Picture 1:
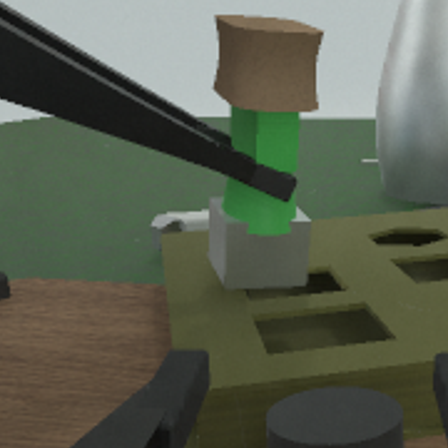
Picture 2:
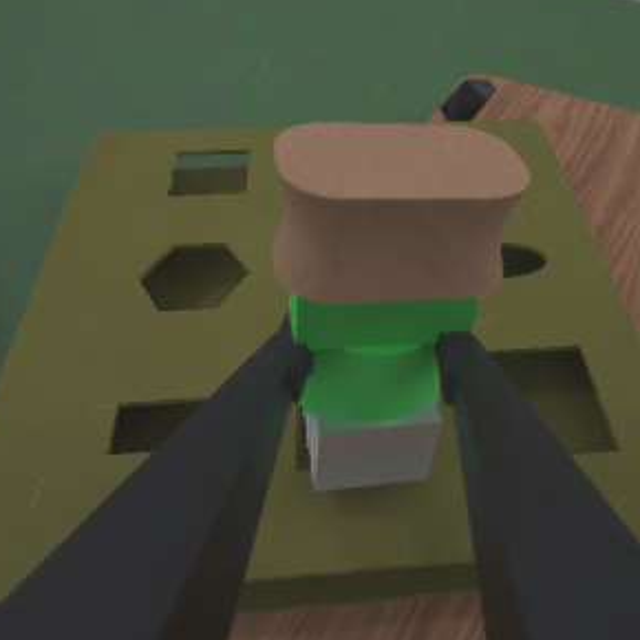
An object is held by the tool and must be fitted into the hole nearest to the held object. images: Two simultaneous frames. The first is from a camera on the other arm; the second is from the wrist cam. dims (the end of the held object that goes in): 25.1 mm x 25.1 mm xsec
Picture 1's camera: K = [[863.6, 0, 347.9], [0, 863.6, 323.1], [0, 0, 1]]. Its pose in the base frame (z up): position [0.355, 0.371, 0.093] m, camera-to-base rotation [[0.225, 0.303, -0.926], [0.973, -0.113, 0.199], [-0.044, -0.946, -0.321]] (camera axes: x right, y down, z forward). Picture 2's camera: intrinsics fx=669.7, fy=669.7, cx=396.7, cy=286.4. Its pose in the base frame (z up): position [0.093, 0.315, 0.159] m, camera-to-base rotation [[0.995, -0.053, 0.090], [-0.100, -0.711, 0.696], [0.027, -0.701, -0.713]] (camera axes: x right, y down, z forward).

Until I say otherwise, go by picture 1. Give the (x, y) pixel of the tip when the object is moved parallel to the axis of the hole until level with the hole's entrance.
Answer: [257, 286]
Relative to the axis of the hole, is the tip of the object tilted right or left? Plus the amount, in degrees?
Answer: 7 degrees left
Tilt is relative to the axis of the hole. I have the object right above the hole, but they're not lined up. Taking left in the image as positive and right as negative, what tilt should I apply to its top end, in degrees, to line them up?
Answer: 7°
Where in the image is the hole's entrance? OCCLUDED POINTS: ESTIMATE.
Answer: [292, 282]
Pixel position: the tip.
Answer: [256, 273]
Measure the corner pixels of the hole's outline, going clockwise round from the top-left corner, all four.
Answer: [242, 275], [327, 266], [346, 289], [252, 299]
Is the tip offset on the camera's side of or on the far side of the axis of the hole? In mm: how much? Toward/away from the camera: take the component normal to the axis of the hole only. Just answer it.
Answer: 1.7 mm to the camera's side
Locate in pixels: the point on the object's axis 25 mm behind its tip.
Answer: [259, 195]
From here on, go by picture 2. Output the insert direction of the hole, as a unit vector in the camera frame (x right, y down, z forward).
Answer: [-0.03, 0.70, 0.71]
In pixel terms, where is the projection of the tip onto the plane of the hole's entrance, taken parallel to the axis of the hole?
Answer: [361, 450]
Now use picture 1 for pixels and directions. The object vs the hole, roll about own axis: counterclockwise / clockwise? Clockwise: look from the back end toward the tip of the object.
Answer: Counterclockwise
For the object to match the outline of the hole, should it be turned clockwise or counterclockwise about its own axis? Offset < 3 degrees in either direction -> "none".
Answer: Clockwise
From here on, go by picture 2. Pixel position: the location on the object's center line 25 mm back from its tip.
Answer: [372, 366]
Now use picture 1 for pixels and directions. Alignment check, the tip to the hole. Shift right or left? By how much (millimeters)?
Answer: 11.0 mm right
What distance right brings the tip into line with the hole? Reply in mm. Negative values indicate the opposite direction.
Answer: 11.0
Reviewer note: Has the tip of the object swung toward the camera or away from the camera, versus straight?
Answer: The tip has swung 6° away from the camera.
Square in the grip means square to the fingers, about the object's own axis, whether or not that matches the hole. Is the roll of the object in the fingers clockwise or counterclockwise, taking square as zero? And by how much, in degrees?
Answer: 13 degrees counterclockwise
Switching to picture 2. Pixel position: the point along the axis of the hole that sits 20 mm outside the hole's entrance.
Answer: [356, 360]
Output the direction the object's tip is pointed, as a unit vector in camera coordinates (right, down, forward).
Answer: [-0.13, 0.77, 0.62]
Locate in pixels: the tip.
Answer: [361, 441]
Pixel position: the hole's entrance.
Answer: [358, 411]
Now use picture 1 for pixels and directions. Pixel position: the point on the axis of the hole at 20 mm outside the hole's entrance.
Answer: [288, 219]
